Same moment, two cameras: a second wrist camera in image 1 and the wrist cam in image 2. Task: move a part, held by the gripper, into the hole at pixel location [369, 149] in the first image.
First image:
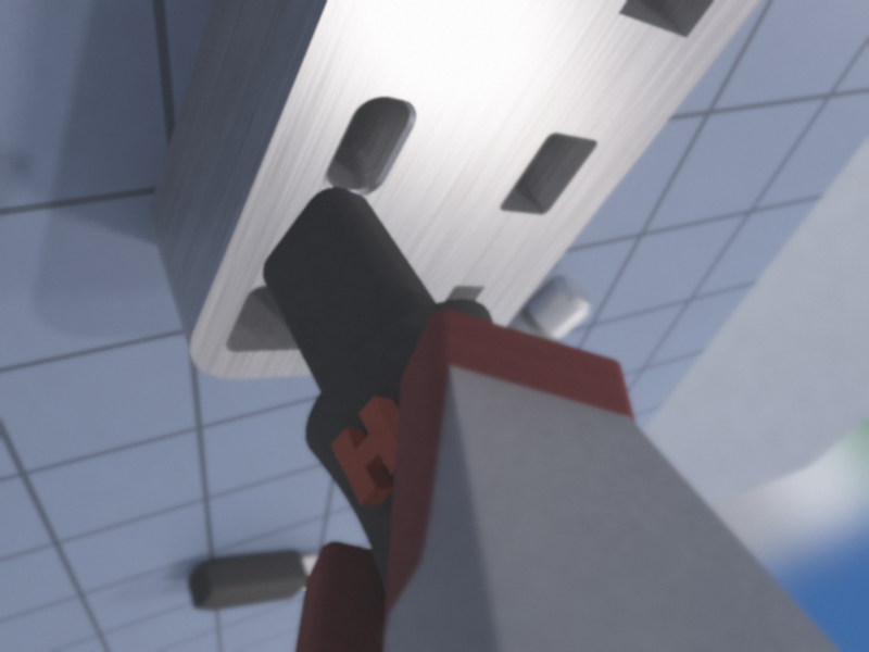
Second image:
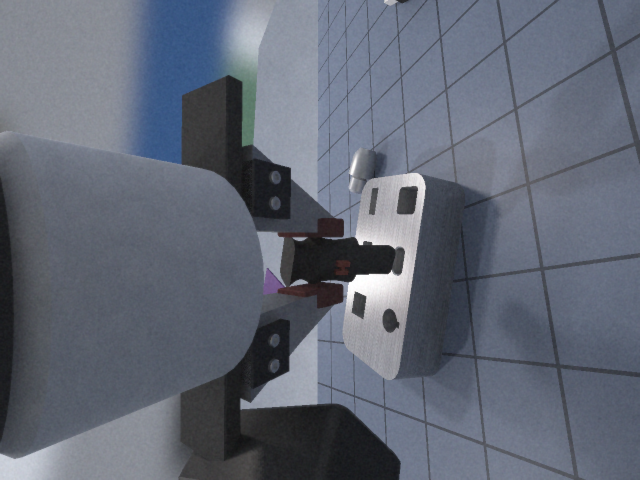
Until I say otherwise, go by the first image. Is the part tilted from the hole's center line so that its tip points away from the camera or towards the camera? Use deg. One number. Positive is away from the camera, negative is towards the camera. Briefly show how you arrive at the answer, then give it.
Tip at (313, 238)
20 mm back along its center line: (387, 363)
If it were straight, that would be at (376, 375)
The difference has a component of 4.6 px towards the camera
At about 4.9 px/mm, that's 4.6 / 4.9 = 0.9 mm
Its tail end leans asin(0.9 / 20) = 3° that way, so its tip points away from the camera
Answer: 3
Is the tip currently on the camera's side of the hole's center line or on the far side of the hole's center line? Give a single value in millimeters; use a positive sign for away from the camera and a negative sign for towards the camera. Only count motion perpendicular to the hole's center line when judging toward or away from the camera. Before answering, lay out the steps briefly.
The first image: tip at (313, 238), hole at (369, 149)
The second image: tip at (389, 259), hole at (398, 260)
Let g be the gap along the axis, d the offset away from the first image's camera, and s the offset to the right in the first image
s ≈ -11.3 mm
In the first image it looks 5.5 mm out along the axis: 0.71 g + 0.7 d + 0.05 s = 5.5
In the second image it looks -0.2 mm across the axis (down is positive): -0.79 d + 0.62 s = -0.2
Solving: g = 17.0 mm, d = -8.6 mm
Answer: -8.6
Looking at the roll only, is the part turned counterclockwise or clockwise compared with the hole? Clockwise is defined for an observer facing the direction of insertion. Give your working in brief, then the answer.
Across its tip, its midline runs from (279, 282) to (349, 190)
Matched to the hole, that would run from (294, 284) to (335, 187)
So it's rolled about 16° clockwise
Answer: clockwise
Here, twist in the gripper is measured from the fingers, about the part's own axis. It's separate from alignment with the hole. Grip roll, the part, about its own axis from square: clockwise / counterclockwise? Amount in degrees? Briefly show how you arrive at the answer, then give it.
Across its tip, its midline runs from (279, 282) to (349, 190)
Square in the fingers, that would run from (298, 284) to (330, 187)
So it's rolled about 21° clockwise
Answer: 21° clockwise
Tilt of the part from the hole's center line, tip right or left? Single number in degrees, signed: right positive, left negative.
-4
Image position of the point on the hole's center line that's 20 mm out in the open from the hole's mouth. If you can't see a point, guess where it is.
(427, 253)
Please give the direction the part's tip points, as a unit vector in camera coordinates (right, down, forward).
[-0.46, -0.70, 0.55]
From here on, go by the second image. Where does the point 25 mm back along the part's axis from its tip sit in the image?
(346, 259)
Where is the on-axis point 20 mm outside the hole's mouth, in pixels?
(369, 258)
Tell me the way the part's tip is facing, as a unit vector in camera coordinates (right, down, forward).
[0.92, 0.02, 0.39]
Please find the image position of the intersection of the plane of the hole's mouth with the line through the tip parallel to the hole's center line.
(414, 262)
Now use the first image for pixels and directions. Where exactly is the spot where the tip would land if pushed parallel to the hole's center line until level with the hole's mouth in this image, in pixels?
(270, 144)
